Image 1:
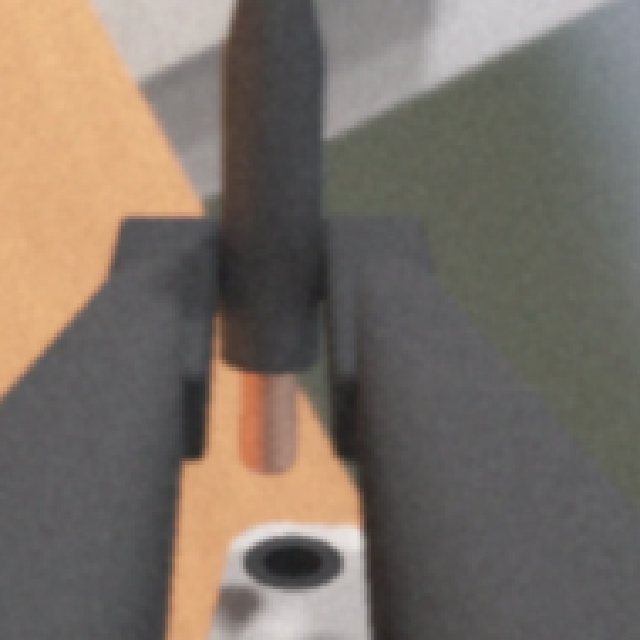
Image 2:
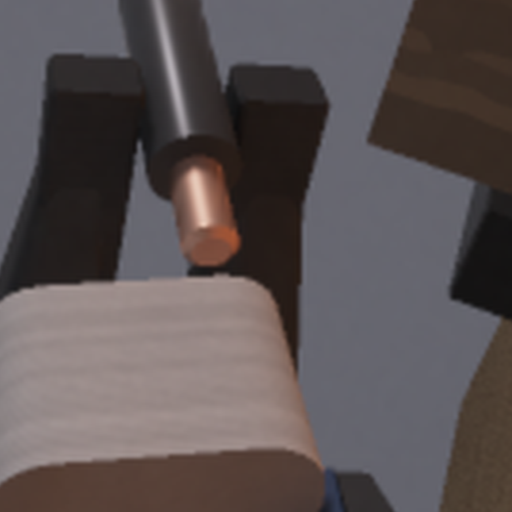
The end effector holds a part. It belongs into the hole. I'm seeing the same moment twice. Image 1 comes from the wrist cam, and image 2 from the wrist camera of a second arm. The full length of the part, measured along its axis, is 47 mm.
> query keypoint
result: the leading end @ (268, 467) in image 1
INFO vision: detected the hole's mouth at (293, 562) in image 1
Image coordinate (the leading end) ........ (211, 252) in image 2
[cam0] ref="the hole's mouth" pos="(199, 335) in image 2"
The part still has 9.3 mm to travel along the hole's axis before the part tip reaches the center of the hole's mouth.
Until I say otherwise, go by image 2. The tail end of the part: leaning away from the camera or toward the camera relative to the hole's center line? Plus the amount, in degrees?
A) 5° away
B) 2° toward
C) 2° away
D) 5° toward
D

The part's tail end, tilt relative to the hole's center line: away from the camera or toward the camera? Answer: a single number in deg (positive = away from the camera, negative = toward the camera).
-5

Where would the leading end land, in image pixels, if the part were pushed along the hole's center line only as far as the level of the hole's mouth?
(228, 324)

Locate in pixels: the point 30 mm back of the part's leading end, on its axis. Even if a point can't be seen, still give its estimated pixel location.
(169, 53)

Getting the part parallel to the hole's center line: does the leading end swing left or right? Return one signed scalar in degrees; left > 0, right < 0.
-1

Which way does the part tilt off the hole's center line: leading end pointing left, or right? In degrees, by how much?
left, 1°

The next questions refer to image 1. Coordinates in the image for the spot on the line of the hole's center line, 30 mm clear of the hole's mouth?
(293, 270)

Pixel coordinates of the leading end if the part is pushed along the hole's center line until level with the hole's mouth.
(268, 554)

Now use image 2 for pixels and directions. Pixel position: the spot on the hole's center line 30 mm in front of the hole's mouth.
(157, 131)

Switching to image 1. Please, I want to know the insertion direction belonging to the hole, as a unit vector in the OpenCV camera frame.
[0.00, 0.97, 0.26]
